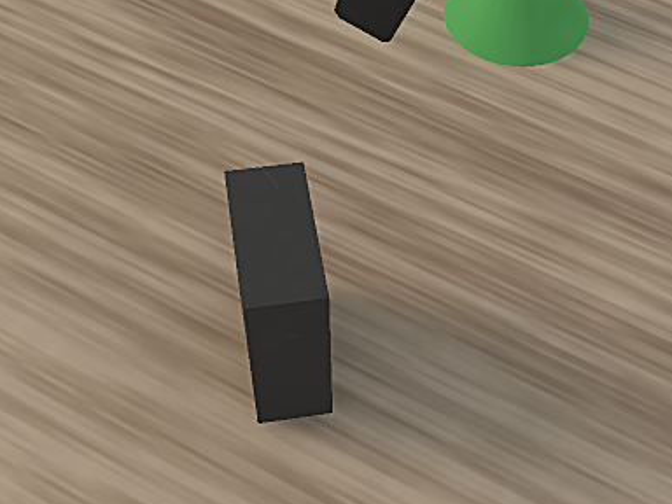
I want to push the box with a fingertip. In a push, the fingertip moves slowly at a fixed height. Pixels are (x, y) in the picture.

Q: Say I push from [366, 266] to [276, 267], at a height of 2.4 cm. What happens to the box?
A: It slides, and turns counterclockwise by about 30° (seen from above).

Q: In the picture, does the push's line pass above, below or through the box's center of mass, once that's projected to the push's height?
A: Above it

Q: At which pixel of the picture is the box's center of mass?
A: [280, 296]

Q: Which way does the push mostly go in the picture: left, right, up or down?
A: left
